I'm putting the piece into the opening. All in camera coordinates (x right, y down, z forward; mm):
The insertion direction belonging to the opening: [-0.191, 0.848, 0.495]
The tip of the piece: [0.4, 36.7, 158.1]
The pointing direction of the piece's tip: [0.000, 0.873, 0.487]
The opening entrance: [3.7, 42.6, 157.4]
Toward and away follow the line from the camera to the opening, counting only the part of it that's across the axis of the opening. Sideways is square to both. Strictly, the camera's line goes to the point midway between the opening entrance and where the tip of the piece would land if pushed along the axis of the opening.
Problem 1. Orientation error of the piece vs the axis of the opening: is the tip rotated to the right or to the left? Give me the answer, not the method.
right
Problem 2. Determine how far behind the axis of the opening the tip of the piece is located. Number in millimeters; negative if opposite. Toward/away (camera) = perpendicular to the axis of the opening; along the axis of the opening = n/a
3
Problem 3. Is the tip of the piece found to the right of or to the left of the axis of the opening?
left
